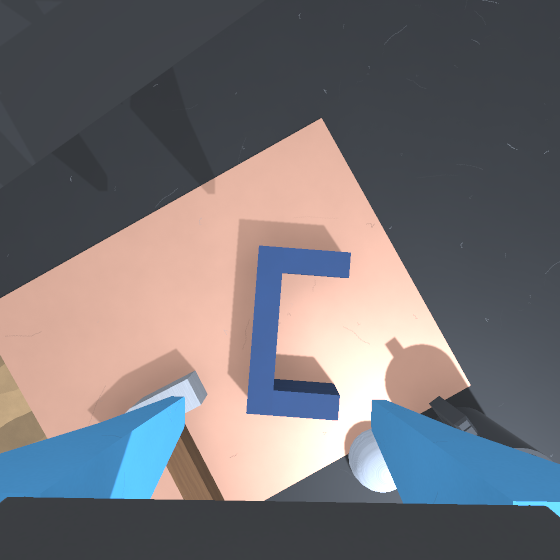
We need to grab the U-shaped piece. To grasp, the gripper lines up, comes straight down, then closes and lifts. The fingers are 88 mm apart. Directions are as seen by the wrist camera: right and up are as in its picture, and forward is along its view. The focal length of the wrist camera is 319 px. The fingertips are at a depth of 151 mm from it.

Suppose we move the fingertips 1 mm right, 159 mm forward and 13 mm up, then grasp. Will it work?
Yes

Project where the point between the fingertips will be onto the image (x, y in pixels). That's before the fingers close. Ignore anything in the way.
(280, 331)
